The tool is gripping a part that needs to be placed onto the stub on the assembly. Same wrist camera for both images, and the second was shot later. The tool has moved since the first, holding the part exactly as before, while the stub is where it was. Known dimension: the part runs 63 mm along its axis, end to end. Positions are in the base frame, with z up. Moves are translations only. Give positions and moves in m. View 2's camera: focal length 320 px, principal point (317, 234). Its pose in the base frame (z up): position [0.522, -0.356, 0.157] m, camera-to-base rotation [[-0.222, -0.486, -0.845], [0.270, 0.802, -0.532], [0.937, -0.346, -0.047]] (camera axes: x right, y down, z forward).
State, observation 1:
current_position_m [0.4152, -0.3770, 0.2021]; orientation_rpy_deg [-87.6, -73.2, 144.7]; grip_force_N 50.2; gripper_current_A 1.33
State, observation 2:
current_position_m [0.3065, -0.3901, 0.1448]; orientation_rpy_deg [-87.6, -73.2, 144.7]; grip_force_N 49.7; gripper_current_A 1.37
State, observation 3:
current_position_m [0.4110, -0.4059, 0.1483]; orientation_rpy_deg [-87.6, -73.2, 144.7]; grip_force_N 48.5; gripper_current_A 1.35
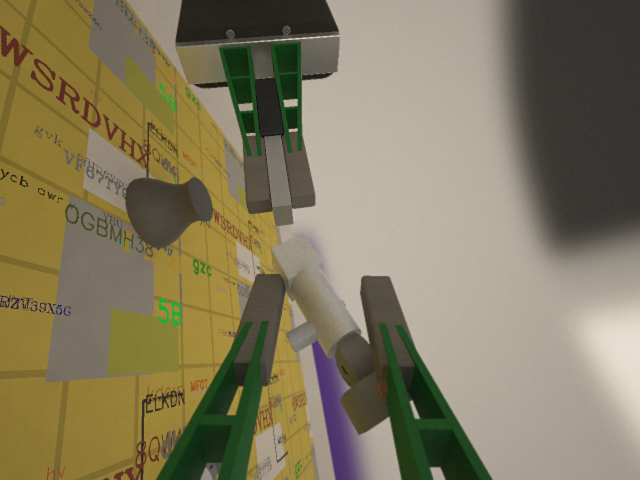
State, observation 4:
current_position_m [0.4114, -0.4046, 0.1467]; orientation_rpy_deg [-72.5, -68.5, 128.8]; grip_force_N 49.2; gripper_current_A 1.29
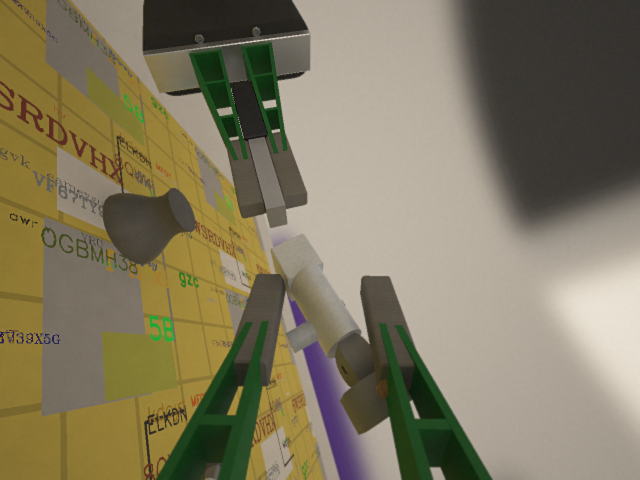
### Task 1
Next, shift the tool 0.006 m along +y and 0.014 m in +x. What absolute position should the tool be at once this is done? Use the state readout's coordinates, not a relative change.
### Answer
[0.4254, -0.3986, 0.1467]

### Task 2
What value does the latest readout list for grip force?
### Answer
49.2 N
